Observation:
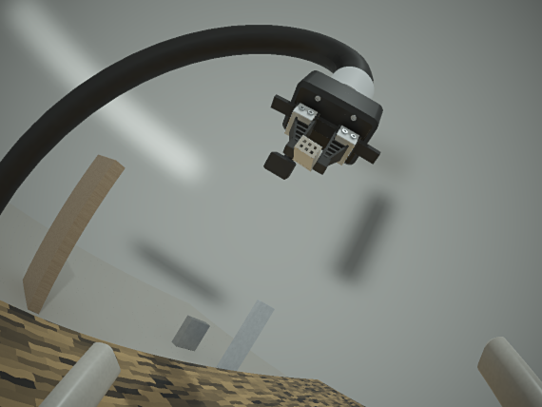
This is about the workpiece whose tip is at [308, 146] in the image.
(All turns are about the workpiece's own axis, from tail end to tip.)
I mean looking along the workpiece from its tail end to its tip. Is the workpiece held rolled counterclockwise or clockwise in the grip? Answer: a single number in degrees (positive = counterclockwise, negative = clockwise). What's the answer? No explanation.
5
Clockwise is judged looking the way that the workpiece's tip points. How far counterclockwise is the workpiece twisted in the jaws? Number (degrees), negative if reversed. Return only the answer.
5
